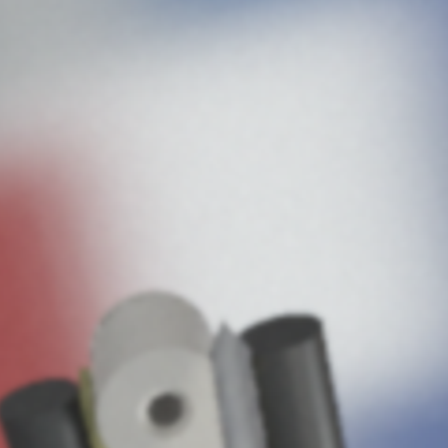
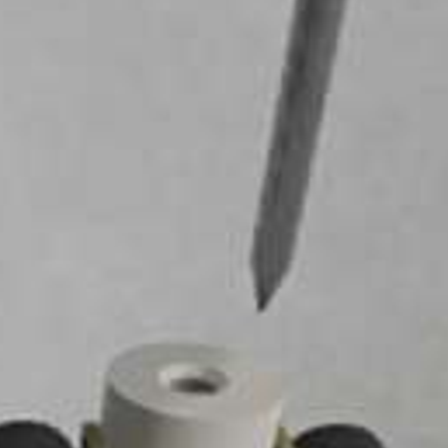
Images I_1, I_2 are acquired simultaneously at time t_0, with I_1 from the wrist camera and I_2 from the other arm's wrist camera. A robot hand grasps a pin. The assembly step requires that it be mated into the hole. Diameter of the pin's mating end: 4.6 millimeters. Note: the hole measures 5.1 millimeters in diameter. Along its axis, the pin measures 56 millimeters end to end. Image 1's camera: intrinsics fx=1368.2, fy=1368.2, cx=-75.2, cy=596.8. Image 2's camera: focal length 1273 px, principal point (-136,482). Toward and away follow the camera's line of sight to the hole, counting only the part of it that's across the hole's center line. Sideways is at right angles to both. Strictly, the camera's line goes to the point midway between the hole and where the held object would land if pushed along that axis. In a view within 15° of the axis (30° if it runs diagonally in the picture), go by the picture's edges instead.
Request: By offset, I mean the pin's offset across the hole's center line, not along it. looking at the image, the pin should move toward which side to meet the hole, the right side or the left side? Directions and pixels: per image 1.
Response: the left side
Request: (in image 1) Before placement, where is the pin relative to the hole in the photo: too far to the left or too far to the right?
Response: It's too far to the right.
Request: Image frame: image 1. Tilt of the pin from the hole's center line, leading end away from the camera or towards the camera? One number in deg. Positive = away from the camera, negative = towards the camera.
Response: -14
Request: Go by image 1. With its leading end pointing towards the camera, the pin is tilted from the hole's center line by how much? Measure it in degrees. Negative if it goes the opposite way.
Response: 14
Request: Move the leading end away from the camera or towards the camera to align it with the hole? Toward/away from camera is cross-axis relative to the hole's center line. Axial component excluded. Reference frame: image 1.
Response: Away
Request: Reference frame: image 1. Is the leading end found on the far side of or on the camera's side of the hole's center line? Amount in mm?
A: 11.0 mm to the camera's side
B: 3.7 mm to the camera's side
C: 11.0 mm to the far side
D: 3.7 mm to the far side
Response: A
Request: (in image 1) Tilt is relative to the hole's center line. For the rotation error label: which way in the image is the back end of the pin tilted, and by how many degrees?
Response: Left, 5°
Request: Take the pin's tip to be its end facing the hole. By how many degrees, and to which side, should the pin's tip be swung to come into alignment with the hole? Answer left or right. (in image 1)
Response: 5 degrees, left
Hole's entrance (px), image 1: (166,413)
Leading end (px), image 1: (222,321)
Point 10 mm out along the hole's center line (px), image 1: (173,444)
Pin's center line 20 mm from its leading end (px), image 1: (239,420)
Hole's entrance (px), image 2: (194,378)
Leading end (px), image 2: (261,311)
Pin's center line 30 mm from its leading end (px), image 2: (309,58)
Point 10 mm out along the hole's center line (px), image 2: (208,289)
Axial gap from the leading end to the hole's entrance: 2.8 mm
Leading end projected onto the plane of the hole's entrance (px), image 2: (256,334)
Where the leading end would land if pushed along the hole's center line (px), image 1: (220,314)
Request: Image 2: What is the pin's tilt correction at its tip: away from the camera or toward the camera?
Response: The tip needs 14° toward the camera.
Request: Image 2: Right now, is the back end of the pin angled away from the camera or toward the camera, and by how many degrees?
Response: Toward the camera, 14 degrees
